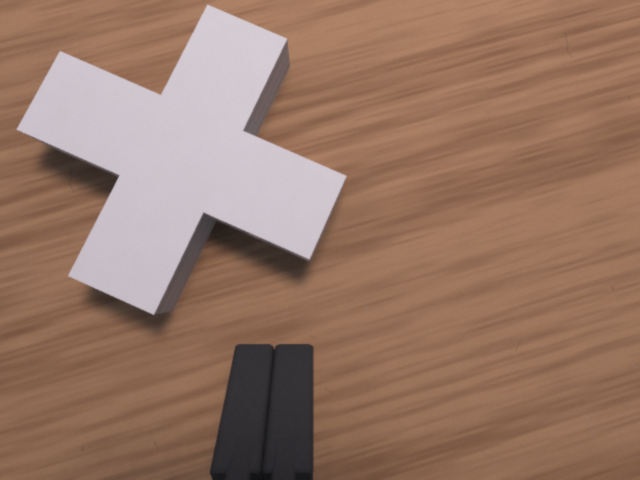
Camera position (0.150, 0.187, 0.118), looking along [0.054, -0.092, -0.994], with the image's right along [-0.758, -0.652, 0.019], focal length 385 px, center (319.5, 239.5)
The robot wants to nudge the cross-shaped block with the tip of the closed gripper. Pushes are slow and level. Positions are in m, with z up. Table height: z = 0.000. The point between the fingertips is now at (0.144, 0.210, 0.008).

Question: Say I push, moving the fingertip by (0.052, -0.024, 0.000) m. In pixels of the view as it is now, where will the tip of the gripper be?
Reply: (194, 175)

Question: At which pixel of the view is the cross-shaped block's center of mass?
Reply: (189, 160)

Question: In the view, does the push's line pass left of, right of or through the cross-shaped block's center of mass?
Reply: Through it

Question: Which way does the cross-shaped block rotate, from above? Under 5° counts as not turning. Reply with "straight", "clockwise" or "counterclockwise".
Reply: straight
